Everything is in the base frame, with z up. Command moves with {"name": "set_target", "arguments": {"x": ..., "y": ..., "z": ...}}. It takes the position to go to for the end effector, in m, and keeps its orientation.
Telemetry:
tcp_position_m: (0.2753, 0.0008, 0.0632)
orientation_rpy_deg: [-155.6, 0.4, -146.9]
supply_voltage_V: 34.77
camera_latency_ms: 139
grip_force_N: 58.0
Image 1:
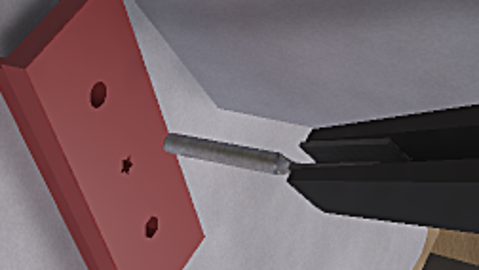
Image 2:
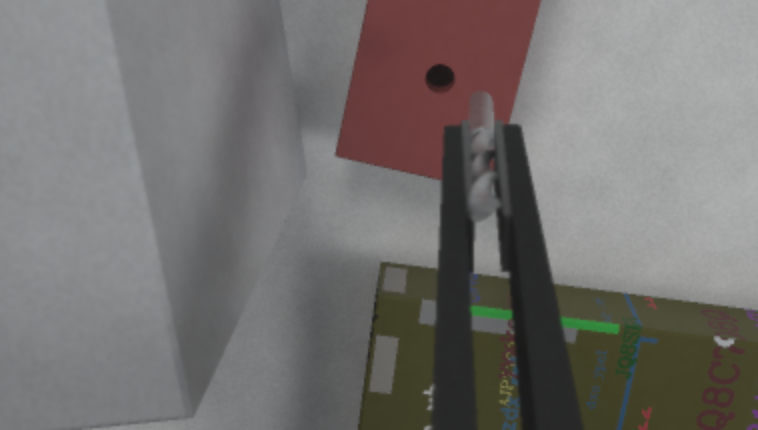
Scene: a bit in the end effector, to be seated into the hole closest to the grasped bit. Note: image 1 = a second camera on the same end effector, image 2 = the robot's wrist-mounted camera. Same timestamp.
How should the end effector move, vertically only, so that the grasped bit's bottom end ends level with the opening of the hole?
{"name": "set_target", "arguments": {"x": 0.2753, "y": 0.0008, "z": 0.0422}}
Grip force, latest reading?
58.0 N
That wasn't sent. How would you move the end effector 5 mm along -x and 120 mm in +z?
{"name": "set_target", "arguments": {"x": 0.2703, "y": 0.0008, "z": 0.1832}}
